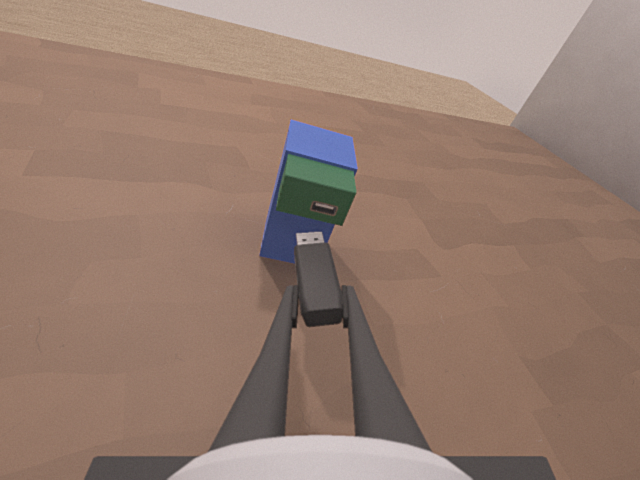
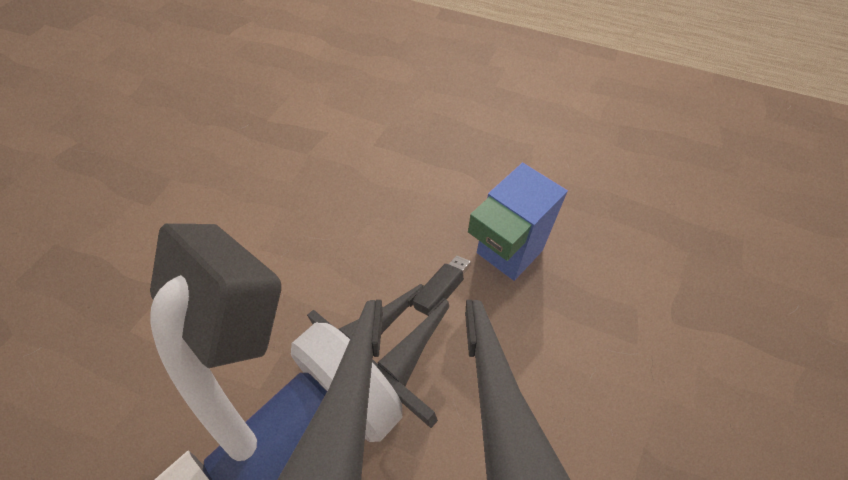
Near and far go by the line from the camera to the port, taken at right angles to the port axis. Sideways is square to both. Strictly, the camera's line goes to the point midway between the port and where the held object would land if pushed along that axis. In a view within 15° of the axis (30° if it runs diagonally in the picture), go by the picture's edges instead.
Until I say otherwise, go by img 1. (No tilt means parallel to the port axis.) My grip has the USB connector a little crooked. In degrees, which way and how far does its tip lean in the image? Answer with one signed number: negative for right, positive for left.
7.5°

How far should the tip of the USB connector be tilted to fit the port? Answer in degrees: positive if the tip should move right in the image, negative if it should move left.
+7.5°

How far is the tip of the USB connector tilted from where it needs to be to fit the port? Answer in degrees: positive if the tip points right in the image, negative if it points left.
-7.5°

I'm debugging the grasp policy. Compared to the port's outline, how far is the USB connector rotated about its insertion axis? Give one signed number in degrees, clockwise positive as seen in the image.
-16.5°

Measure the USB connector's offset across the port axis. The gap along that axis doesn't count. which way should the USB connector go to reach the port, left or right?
right

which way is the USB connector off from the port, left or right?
left

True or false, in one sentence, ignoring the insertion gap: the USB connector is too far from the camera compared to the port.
False, it is not too far from the camera.

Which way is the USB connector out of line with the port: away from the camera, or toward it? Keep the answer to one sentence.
It is out of line toward the camera.

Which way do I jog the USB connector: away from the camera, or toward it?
away

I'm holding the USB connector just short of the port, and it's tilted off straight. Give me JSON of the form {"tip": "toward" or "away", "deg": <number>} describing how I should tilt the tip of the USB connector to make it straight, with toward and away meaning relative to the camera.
{"tip": "toward", "deg": 4.0}
